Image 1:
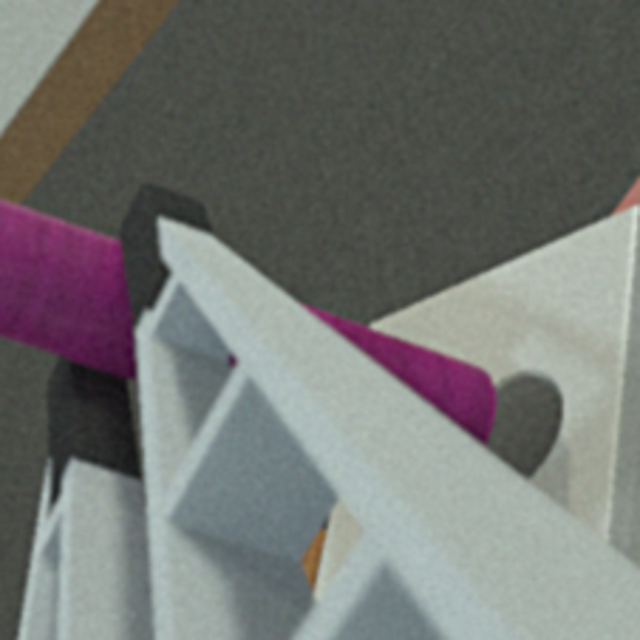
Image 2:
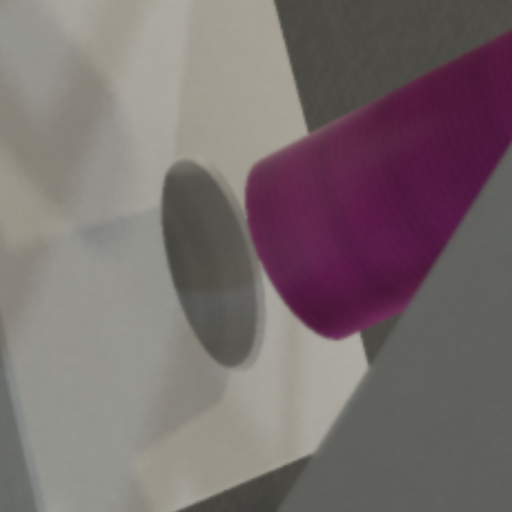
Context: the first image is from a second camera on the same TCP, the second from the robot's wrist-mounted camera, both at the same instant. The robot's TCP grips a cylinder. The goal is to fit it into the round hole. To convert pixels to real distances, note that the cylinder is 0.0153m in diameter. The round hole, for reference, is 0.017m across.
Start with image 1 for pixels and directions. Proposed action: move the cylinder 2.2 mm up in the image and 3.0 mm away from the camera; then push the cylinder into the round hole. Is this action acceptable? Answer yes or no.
No. Tilt the cylinder's back end 10.5 degrees up in the image and 3.5 degrees towards the camera, pivoting on its leading end. Then make that move, and push it straight in.
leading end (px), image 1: (458, 423)
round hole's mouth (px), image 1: (507, 432)
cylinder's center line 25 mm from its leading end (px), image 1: (277, 362)
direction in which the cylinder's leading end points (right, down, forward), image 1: [0.94, 0.32, 0.15]
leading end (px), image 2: (305, 247)
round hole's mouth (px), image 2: (215, 260)
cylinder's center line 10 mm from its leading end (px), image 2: (412, 193)
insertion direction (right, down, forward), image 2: [-0.94, 0.30, 0.17]
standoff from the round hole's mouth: 8.8 mm
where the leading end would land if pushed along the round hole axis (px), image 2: (201, 278)
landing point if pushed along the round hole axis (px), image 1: (511, 454)
